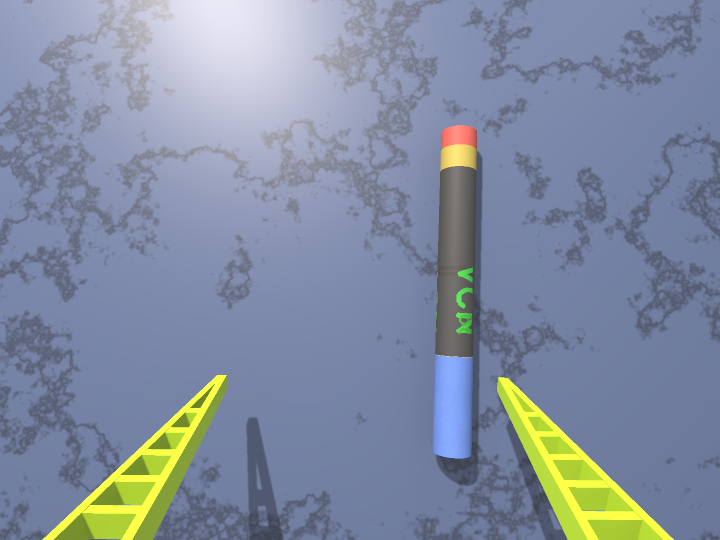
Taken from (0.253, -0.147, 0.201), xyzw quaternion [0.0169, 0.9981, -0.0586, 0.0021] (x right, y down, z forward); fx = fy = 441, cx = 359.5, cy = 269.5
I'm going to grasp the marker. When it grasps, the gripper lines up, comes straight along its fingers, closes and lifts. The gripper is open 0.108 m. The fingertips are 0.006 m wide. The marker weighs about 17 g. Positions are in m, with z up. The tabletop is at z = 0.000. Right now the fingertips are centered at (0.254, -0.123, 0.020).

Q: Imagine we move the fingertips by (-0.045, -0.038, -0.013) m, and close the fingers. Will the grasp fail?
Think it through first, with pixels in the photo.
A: Open fingertips: (337, 286) and (583, 288)
Their height above the table: 0.007 m
Way in: clear.
The fingers overlap it by 0.011 m from their tips.
Width at the pads: 0.015 m
Once gripped, the pads press on it head-on.
Weight: about 17 g
Center of mass: (455, 286)
The pads can hold that.
Answer: No.

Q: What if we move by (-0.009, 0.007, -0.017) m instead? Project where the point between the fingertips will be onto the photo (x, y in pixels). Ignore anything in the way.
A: (384, 392)

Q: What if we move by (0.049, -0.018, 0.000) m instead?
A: (239, 340)

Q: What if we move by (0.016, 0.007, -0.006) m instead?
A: (323, 400)

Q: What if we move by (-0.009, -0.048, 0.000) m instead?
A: (378, 262)
